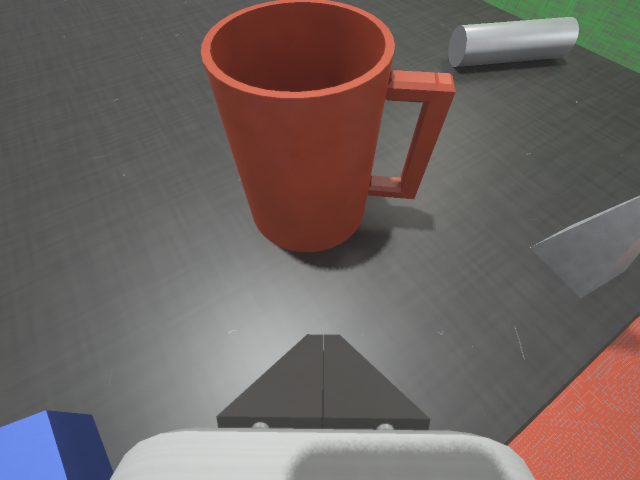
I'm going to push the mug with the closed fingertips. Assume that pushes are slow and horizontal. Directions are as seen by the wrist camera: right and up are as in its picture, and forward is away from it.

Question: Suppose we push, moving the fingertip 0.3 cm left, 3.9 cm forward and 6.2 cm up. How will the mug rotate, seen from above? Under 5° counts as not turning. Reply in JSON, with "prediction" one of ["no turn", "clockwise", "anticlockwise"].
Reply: {"prediction": "no turn"}
